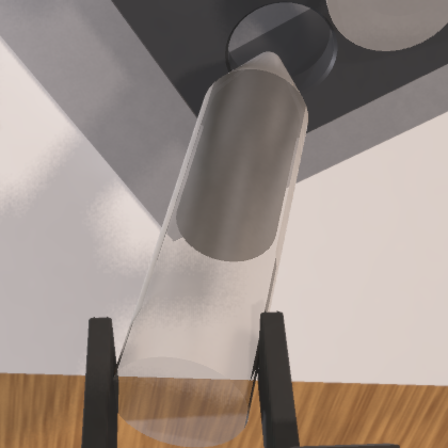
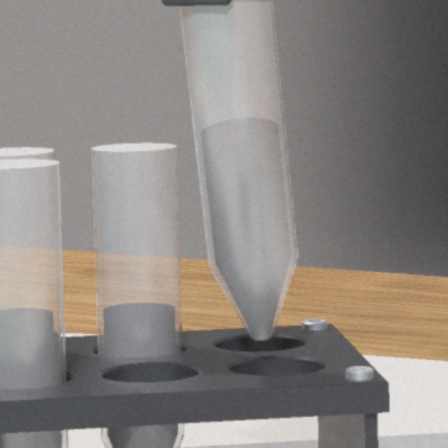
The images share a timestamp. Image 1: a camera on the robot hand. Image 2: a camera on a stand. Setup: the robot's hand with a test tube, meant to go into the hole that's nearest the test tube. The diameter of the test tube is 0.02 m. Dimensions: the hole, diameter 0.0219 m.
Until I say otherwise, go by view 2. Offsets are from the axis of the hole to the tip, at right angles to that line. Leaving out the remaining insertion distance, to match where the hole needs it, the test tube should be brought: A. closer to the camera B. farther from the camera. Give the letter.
B
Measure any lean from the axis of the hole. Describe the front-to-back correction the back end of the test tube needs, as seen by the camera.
Leaning away from the camera
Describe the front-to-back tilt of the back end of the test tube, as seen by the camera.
Leaning toward the camera
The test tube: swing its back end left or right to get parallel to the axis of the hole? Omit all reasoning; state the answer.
Right
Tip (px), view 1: (268, 62)
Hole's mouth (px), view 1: (281, 52)
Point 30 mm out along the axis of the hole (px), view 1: (295, 140)
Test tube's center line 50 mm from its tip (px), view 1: (224, 228)
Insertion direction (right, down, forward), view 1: [-0.03, -0.72, 0.69]
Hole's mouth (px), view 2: (277, 365)
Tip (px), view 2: (261, 335)
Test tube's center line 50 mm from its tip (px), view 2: (238, 124)
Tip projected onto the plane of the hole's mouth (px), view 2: (262, 367)
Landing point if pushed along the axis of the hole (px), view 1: (265, 43)
